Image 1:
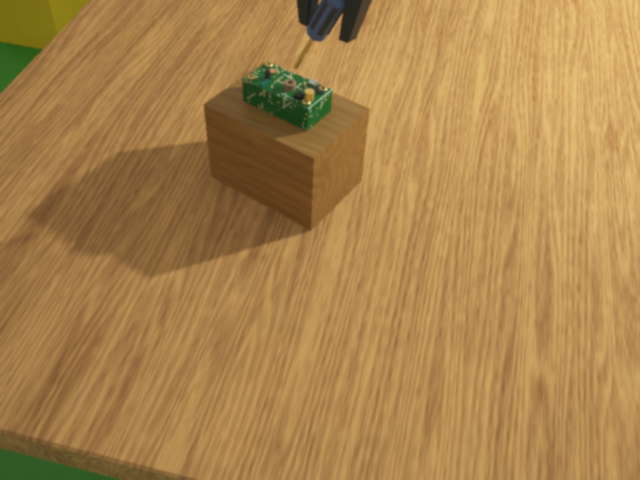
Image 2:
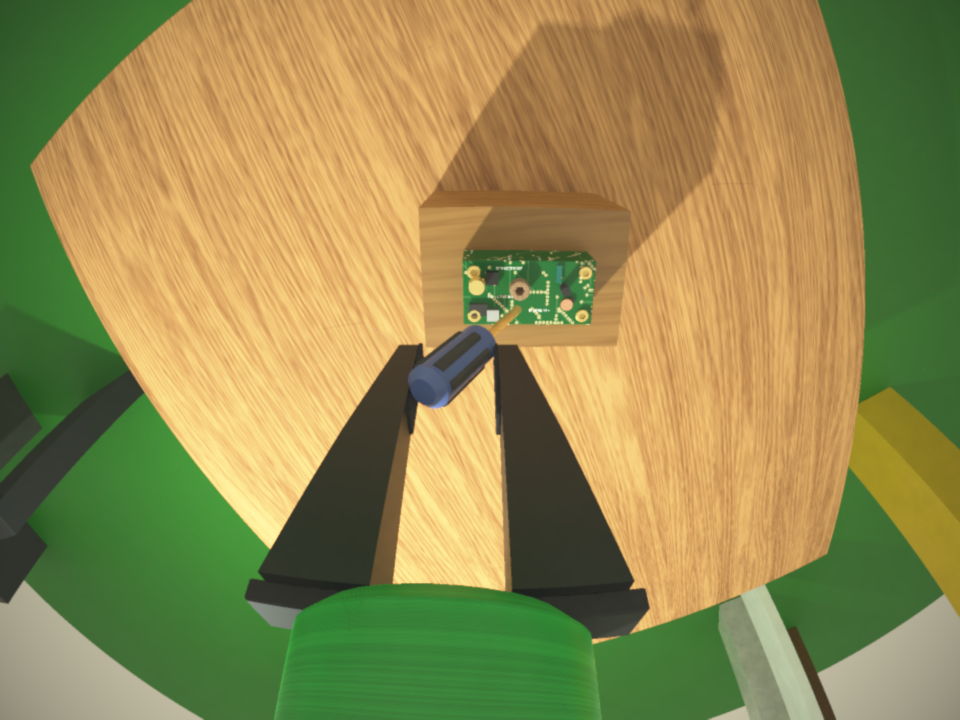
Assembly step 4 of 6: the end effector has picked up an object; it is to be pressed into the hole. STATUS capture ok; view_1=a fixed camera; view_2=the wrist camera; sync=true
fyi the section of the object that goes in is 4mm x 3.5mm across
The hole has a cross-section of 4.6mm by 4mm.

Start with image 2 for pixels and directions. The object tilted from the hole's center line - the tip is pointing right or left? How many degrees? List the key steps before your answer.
Tip at (518, 309)
50 mm back along its center line: (467, 353)
If it were straight, that would be at (528, 359)
The difference has a component of 59.5 px left
At about 2.75 px/mm, that's 59.5 / 2.75 = 21.6 mm
Its tail end leans asin(21.6 / 50) = 26° that way, so its tip points right
Answer: Right, 26°
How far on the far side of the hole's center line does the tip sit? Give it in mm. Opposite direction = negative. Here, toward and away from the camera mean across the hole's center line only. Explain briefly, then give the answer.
Image 2: tip at (518, 309), hole at (520, 291)
Image 1: tip at (295, 67), hole at (289, 82)
Let g be the gap along the axis, d the offset away from image 2's camera, and s the offset to the right in image 2
s ≈ -2.8 mm
In image 2 it looks 7.8 mm out along the axis: 0.33 g + 0.94 d + 0.02 s = 7.8
In image 1 it looks 11.2 mm out along the axis: 0.82 g + 0.52 d + 0.22 s = 11.2
Solving: g = 11.7 mm, d = 4.2 mm
Answer: 4.2
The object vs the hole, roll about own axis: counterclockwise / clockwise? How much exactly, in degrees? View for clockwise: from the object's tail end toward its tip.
Hard to tell from this view: somewhere between 9° clockwise and 21° counterclockwise. A closer look or another angle would help.
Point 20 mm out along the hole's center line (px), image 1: (290, 60)
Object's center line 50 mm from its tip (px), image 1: (321, 24)
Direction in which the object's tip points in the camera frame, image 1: [-0.40, 0.41, 0.82]
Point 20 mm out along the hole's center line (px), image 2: (523, 305)
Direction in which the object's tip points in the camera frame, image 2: [0.44, -0.42, 0.79]
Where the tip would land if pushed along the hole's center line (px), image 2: (516, 300)
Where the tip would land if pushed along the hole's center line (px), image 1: (295, 80)
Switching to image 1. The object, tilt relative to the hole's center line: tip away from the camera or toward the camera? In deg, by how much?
Away, 16°
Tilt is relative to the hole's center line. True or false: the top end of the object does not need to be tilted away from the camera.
False
